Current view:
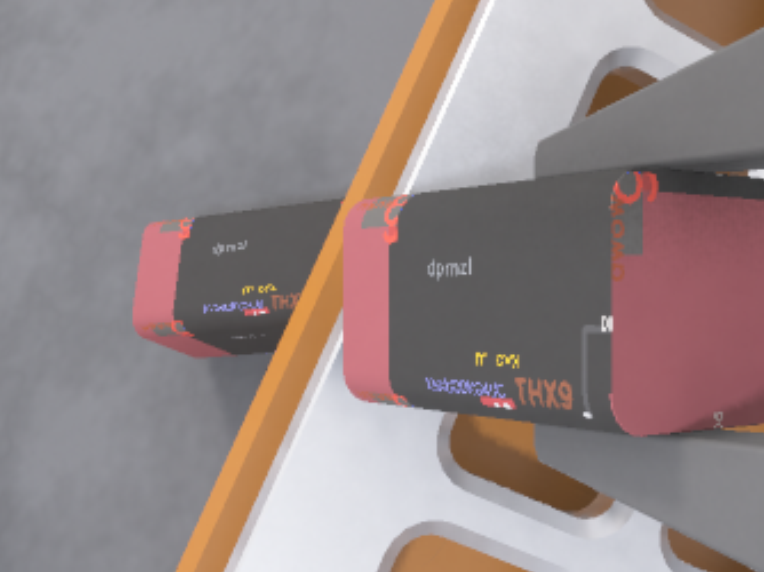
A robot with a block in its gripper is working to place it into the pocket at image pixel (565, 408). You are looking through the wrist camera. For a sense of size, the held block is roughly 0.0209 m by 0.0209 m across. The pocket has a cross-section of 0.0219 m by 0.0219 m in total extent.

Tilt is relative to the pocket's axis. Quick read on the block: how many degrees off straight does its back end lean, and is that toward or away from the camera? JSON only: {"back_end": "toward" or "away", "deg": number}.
{"back_end": "away", "deg": 20.9}
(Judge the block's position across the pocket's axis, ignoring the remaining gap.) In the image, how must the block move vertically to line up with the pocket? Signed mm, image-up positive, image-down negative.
-9 mm
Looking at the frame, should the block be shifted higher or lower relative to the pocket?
Lower
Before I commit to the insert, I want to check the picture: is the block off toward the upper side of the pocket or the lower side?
It's off toward the upper side in the picture.
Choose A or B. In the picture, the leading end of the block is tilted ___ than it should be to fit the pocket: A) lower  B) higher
A
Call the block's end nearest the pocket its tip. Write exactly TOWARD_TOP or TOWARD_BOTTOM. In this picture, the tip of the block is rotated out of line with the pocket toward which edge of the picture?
TOWARD_BOTTOM
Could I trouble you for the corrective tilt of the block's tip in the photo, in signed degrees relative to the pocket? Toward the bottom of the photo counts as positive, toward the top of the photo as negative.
-3.3°
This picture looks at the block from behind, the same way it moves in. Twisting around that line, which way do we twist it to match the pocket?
Clockwise.
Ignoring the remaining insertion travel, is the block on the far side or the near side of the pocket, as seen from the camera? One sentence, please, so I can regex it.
It is on the near side.
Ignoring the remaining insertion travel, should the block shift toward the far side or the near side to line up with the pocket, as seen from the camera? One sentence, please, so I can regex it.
It should shift toward the far side.
